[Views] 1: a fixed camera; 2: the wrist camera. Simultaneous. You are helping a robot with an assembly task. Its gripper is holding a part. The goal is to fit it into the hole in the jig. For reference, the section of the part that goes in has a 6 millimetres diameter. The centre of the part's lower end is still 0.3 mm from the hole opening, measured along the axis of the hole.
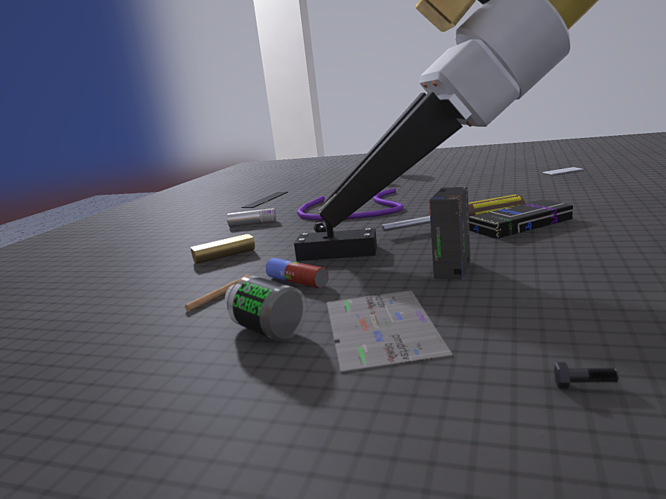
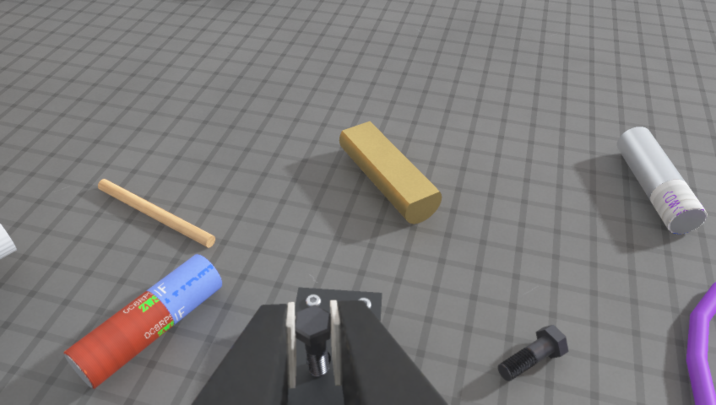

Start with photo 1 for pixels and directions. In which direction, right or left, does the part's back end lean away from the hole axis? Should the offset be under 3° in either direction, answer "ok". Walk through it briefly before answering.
Tip at (330, 236)
10 mm back along its center line: (329, 224)
If it were straight, that would be at (329, 224)
The difference has a component of 0.3 px left
At about 1.26 px/mm, that's 0.3 / 1.26 = 0.2 mm
Its back end leans asin(0.2 / 10) = 1° that way, so its tip points right
Final answer: ok
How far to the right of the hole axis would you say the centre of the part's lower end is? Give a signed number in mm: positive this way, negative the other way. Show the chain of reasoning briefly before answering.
Tip at (330, 236), hole at (327, 237)
Gap along the axis ≈ 0.3 mm
Pushed straight in, it lands at (330, 237)
Its miss has a component of 3.8 px right
Scale that way ≈ 1.25 px/mm
Offset = 3.8 / 1.25 = 3.0 mm
Final answer: 3.0
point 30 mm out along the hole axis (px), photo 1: (322, 200)
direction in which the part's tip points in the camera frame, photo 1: [0.13, 0.94, 0.33]
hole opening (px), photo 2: (318, 359)
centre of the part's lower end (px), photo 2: (318, 367)
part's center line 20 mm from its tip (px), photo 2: (313, 326)
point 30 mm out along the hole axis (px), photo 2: (314, 295)
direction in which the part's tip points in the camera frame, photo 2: [0.03, 0.73, 0.68]
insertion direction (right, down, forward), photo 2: [-0.01, 0.71, 0.70]
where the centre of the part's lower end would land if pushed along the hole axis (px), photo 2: (318, 368)
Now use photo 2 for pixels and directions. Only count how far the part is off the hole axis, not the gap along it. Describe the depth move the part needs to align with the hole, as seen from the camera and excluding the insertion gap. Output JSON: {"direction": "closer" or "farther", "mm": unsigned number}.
{"direction": "farther", "mm": 3.0}
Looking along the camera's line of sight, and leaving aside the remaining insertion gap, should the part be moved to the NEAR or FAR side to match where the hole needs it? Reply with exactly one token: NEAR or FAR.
FAR
